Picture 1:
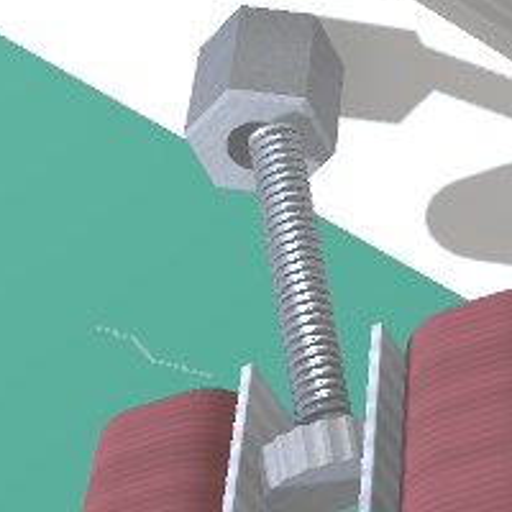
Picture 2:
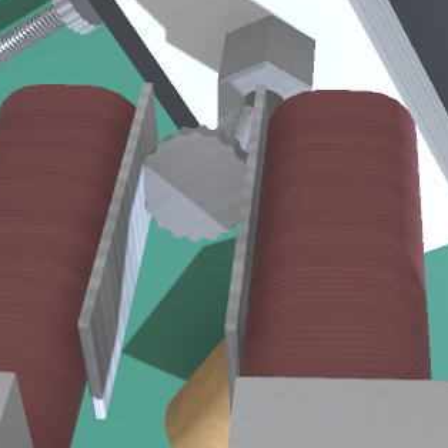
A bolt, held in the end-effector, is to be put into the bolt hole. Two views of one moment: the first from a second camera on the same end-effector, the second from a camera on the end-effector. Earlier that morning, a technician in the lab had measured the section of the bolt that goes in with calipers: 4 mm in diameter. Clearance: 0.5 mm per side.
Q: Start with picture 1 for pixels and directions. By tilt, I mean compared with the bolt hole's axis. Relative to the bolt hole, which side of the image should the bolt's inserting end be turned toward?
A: Right
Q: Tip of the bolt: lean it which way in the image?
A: Right
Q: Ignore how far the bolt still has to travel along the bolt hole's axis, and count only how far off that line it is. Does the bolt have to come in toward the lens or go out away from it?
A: out
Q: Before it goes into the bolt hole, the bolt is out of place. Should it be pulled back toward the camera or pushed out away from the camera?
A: Pushed out
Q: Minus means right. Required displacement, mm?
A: 1 mm
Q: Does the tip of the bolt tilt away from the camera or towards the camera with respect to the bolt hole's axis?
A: Towards
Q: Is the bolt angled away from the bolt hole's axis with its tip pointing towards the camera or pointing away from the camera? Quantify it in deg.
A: Towards, 17 degrees
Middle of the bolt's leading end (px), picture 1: (274, 135)
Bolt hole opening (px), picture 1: (259, 146)
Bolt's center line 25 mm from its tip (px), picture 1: (332, 463)
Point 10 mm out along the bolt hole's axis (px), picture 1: (245, 244)
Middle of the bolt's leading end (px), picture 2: (245, 122)
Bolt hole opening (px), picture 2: (263, 108)
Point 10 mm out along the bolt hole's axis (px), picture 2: (256, 164)
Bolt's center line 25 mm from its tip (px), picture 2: (199, 182)
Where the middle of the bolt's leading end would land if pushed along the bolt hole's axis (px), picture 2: (245, 118)
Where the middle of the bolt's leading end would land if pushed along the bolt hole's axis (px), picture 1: (275, 127)
